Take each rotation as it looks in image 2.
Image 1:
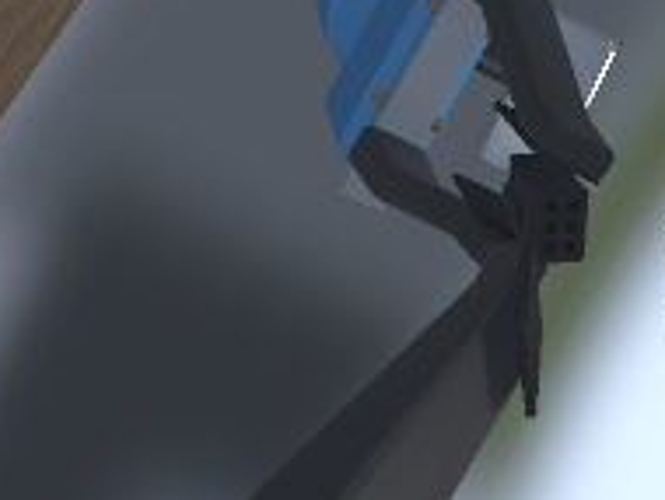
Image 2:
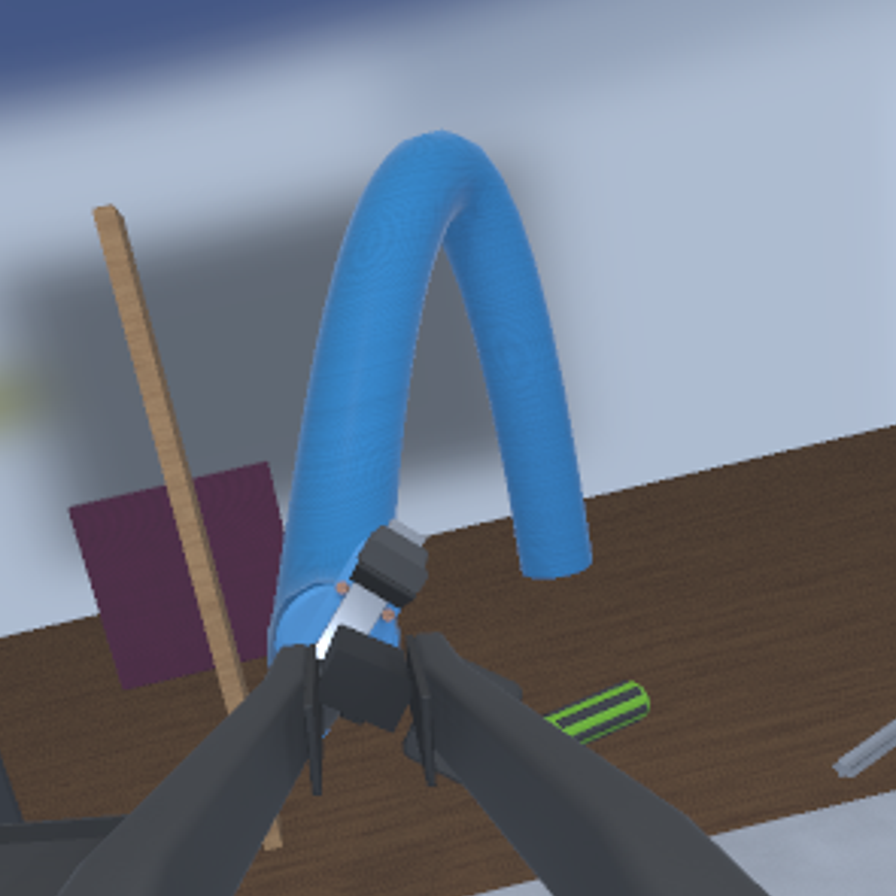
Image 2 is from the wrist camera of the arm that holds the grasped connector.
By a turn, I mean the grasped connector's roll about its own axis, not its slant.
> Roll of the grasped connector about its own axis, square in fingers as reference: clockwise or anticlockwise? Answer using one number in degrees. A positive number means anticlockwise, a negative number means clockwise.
-29
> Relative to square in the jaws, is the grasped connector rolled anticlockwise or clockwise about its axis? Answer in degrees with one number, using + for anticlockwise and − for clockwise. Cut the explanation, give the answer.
-29
